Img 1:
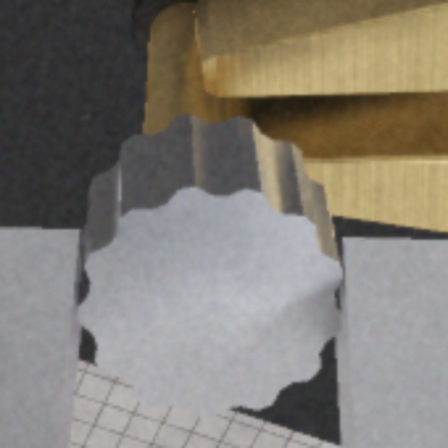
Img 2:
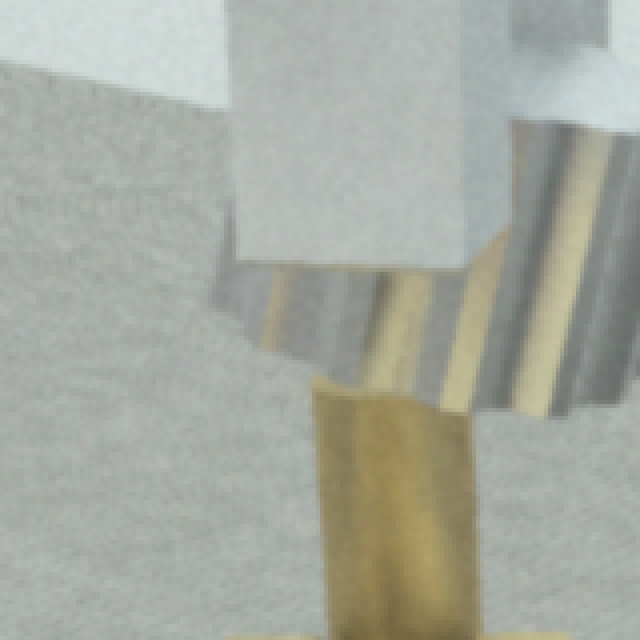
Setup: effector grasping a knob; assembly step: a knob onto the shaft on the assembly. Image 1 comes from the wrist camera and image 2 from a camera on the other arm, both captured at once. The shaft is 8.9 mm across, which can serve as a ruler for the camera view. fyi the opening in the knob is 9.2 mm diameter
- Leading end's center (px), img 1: [206, 226]
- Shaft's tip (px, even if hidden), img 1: [182, 223]
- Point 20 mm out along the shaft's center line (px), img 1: [176, 373]
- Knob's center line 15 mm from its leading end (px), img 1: [212, 305]
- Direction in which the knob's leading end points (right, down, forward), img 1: [-0.04, -0.52, 0.85]
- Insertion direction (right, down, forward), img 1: [0.01, -0.73, 0.69]
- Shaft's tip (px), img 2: [391, 377]
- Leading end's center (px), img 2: [428, 329]
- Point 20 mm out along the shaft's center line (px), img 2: [369, 15]
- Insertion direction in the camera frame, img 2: [0.01, 0.96, 0.30]
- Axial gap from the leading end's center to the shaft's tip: 3.4 mm
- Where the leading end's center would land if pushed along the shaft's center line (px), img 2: [431, 389]
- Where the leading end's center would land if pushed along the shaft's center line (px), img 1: [207, 203]
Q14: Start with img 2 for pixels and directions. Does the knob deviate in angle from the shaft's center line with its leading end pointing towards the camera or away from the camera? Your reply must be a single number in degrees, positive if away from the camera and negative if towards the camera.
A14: 6.0
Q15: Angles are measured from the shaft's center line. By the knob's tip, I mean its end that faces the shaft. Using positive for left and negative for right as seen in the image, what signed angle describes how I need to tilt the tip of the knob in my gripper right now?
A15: -14.4°
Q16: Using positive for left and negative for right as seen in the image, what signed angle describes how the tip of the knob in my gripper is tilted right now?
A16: 14.4°
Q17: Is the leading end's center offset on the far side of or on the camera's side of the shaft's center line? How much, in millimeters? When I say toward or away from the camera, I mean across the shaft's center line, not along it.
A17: Camera's side, 3.0 mm
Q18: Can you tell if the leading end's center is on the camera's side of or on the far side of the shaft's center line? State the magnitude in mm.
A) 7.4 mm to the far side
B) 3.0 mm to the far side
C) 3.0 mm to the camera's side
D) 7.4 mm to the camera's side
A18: C
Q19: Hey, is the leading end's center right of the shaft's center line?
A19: Yes
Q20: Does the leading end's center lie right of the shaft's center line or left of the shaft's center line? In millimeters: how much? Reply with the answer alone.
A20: Right, 2.2 mm
